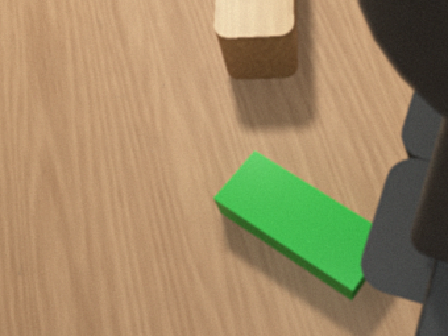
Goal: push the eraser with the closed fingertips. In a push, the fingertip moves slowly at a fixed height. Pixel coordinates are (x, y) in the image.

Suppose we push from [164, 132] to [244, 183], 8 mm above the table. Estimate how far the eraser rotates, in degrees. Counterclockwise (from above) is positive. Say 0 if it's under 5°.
0
